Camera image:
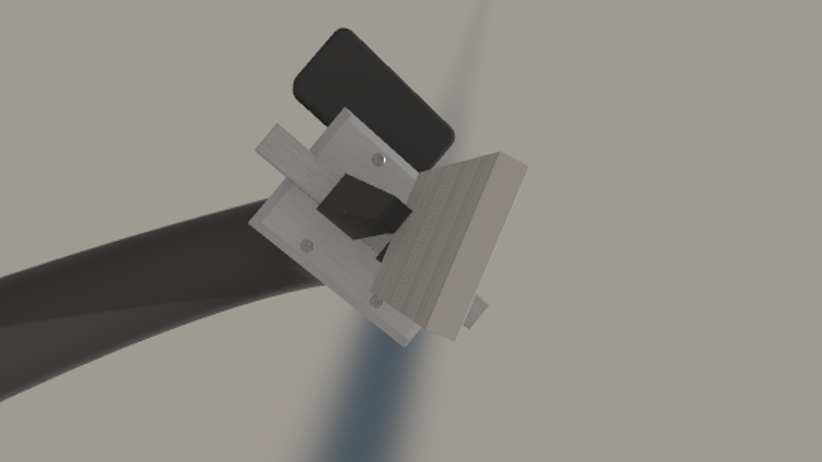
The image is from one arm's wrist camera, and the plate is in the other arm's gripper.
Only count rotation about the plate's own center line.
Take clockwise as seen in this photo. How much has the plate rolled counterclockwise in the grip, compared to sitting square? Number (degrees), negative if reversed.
17
